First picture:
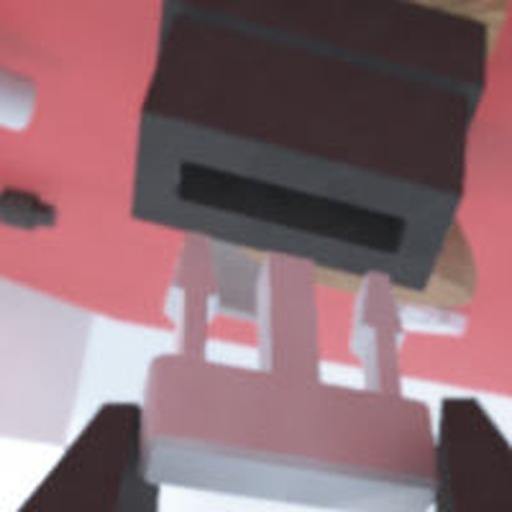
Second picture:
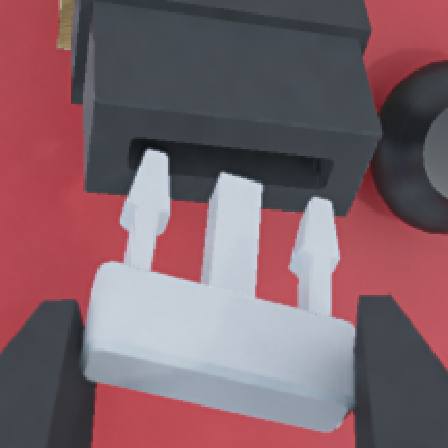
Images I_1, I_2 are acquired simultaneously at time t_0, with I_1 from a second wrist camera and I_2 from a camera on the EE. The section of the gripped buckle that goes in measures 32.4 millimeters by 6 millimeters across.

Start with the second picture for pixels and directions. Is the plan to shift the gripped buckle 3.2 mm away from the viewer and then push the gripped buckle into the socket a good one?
No. Swing the gripped buckle's tail end 9° to the right, pivoting on its leading end. Twist it 5° anticlockwise, as seen from its tail end. Then make that move, and guide it straight in.
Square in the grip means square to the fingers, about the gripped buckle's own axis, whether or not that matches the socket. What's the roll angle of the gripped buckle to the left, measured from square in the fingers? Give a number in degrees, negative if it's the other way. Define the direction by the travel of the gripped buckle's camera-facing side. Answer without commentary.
-20
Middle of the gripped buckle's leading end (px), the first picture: x=285, y=269
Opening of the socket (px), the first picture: x=291, y=208
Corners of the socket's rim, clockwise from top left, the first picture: x=179, y=158, x=410, y=219, x=397, y=255, x=174, y=198
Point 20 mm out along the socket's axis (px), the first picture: x=272, y=305
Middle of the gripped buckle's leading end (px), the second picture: x=236, y=190
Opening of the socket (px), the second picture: x=231, y=164
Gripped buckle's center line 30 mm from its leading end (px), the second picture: x=222, y=345
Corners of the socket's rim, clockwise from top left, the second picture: x=130, y=136, x=336, y=159, x=324, y=190, x=125, y=169
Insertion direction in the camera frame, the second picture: [-0.11, -0.83, 0.55]
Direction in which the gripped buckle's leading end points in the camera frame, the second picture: [0.05, -0.82, 0.57]
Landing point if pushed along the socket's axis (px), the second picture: x=230, y=149
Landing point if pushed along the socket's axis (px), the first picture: x=293, y=227
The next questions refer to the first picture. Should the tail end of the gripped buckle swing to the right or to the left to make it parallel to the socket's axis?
Left
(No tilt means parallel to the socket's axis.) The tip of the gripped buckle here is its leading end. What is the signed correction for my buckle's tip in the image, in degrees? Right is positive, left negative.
9°
